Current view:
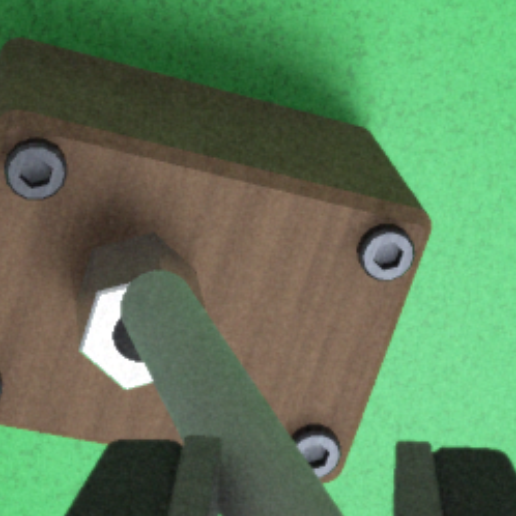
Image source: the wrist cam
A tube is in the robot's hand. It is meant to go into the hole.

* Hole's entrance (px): (143, 334)
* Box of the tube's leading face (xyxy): [120, 270, 192, 340]
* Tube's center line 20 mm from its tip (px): (211, 398)
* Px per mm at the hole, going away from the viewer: 8.3
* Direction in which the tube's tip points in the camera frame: [-0.32, -0.21, 0.92]
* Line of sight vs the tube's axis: 24°
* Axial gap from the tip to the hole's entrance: 23.8 mm
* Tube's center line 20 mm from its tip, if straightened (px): (178, 424)
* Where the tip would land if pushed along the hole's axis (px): (137, 204)
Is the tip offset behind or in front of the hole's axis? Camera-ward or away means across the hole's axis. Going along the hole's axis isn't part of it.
In front
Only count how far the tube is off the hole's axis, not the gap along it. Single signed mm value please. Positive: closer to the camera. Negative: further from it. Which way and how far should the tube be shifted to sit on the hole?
-15.0
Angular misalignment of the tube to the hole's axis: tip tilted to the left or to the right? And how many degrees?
8° left
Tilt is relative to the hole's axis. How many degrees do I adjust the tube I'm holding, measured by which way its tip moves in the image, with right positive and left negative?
8°
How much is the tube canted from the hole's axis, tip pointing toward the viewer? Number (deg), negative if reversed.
-4
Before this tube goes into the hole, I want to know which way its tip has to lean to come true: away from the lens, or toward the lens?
Toward the lens
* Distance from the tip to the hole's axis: 15.1 mm
